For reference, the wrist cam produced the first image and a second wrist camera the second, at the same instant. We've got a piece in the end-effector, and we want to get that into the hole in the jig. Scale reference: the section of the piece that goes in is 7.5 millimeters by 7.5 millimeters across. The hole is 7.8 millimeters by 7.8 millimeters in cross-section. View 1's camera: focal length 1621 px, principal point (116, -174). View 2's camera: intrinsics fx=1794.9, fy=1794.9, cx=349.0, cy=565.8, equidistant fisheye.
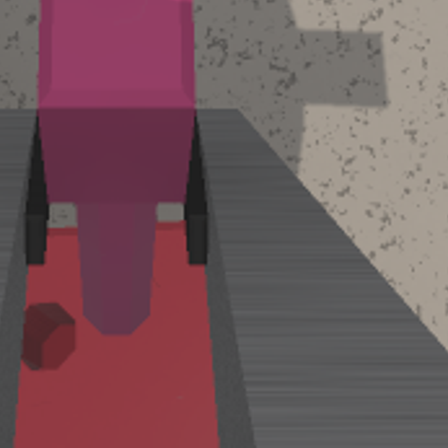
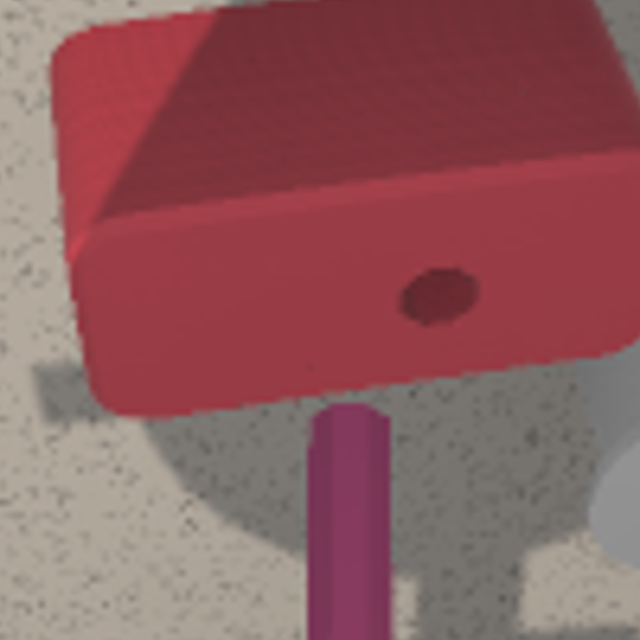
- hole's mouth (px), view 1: (43, 335)
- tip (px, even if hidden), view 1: (116, 302)
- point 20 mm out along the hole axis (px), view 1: (5, 309)
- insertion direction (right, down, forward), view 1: [0.17, 0.43, 0.89]
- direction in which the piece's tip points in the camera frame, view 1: [0.00, 0.51, 0.86]
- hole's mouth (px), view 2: (439, 298)
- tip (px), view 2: (349, 423)
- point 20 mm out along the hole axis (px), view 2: (484, 451)
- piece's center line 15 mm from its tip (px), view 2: (349, 560)
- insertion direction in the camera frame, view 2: [-0.17, -0.80, 0.58]
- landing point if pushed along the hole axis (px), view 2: (326, 322)
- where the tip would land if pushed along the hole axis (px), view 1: (135, 320)
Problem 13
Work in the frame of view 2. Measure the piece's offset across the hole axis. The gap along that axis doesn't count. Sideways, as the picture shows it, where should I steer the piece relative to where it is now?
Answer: Further right
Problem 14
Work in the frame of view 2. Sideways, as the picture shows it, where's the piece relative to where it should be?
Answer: Too far left
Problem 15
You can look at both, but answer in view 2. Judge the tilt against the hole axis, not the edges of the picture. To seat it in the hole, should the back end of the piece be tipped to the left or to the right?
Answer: right
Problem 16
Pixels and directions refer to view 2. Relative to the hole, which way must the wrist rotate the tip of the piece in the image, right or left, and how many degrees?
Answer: Left, 11 degrees
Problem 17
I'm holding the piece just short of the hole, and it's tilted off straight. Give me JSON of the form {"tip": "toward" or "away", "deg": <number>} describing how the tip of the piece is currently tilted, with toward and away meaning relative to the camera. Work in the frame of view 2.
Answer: {"tip": "toward", "deg": 3}
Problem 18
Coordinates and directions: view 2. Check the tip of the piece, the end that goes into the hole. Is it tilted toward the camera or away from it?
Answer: Toward the camera
